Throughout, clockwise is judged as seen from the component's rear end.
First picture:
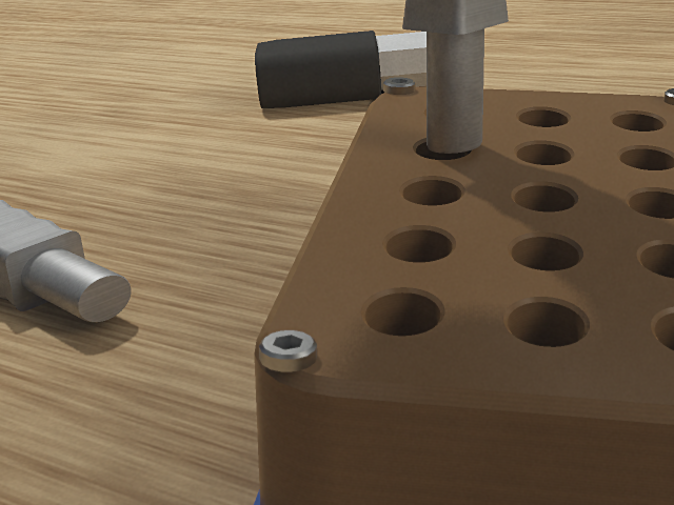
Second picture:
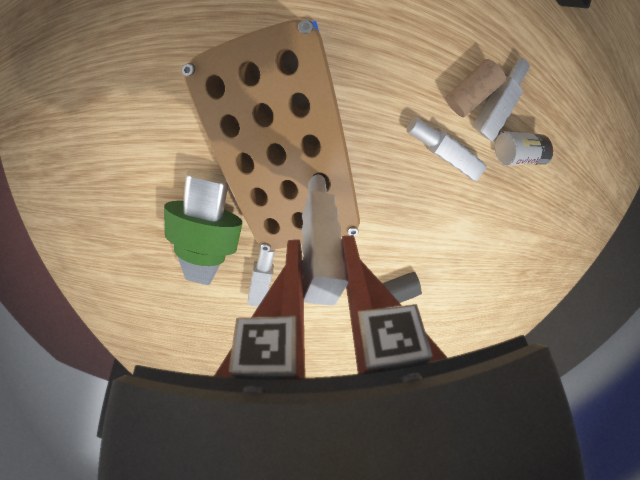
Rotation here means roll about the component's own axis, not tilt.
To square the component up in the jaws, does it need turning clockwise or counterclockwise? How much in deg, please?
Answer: 19 deg counterclockwise
